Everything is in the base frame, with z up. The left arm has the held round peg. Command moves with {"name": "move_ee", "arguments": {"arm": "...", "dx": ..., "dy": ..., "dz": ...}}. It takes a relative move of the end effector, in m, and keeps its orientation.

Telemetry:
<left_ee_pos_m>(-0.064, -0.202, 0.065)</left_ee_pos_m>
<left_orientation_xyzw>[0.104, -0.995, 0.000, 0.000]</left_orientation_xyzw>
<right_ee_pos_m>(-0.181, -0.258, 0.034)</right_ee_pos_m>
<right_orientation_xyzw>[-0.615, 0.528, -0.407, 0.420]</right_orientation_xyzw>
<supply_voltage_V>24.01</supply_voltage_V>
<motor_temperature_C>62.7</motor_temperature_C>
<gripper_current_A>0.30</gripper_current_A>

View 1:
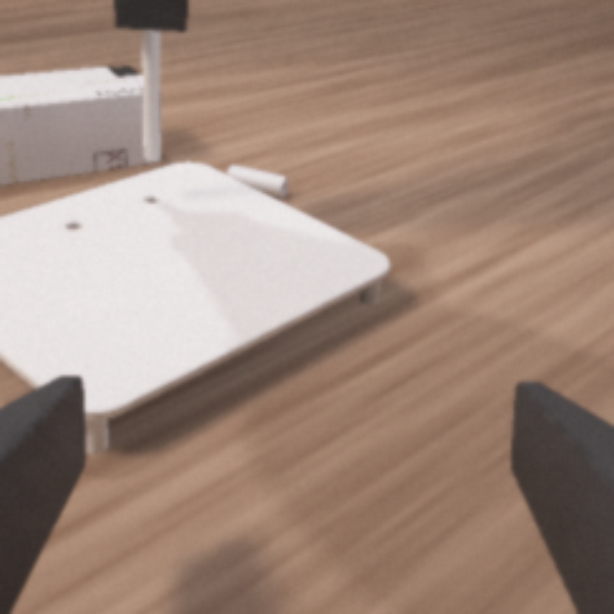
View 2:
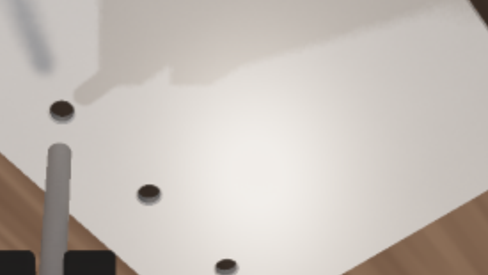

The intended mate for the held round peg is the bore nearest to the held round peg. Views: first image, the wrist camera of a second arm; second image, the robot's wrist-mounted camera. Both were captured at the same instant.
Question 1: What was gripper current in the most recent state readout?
0.30 A
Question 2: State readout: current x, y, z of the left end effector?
(-0.064, -0.202, 0.065)
